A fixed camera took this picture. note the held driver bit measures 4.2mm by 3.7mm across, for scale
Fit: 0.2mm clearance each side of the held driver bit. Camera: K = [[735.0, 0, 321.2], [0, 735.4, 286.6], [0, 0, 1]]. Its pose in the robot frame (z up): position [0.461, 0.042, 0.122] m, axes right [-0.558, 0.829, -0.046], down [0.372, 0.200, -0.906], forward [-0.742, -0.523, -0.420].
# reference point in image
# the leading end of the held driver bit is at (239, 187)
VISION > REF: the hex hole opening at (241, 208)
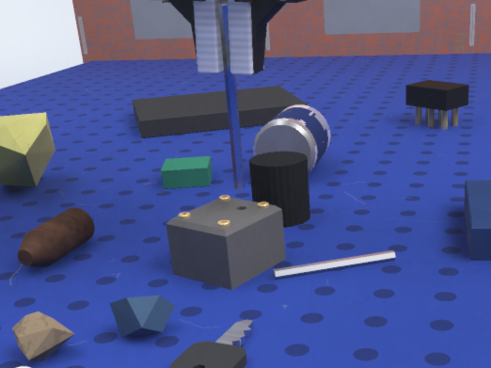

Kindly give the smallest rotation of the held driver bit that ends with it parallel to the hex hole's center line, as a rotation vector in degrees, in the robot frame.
[9, -9, 0]
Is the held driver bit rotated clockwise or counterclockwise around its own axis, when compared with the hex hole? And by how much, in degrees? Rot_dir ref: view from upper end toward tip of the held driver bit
Hard to tell from this view: somewhere between 19 degrees clockwise and 26 degrees counterclockwise. I'd look again from closer, or from another side.
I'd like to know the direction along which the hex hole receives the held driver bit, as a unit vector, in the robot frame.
[0.00, 0.00, -1.00]
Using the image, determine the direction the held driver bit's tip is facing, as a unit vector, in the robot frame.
[-0.16, -0.15, -0.98]
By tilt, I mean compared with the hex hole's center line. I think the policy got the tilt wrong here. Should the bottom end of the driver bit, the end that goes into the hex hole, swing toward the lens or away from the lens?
toward
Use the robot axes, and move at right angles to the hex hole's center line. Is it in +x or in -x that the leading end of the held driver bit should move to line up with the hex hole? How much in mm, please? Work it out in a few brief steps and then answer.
Move right ≈ -0.1 mm, along [-0.66, 0.75, 0.00]
Move away from the camera ≈ -0.1 mm, along [-0.75, -0.66, 0.00]
x: -0.1 × -0.66 + -0.1 × -0.75 = 0.1 mm
Answer: 0.1 mm +x
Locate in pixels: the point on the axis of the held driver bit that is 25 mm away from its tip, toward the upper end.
(234, 131)
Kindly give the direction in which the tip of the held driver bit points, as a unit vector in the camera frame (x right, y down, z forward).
[0.01, 0.80, 0.61]
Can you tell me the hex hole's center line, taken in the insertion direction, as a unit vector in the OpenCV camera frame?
[0.05, 0.91, 0.42]
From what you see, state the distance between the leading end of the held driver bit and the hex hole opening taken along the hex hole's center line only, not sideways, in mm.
8.7
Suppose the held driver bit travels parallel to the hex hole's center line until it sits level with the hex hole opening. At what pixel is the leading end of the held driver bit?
(241, 208)
